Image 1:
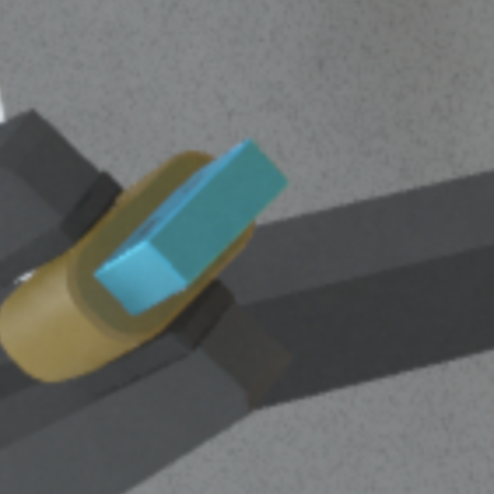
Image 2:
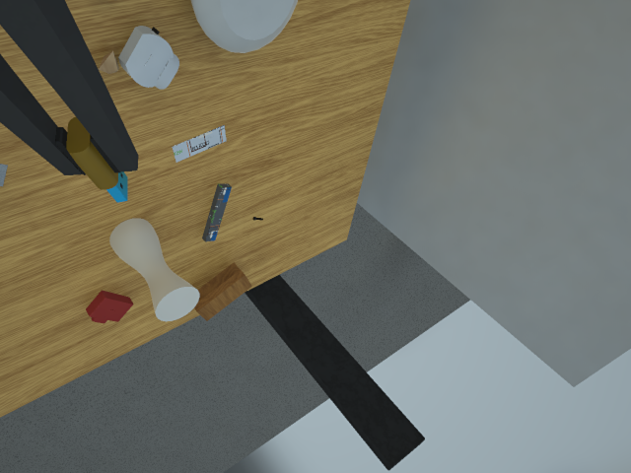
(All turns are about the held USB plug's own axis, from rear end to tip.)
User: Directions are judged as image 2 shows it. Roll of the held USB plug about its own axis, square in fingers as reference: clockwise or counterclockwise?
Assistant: counterclockwise
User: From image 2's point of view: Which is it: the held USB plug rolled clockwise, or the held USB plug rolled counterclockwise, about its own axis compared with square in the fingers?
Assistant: counterclockwise
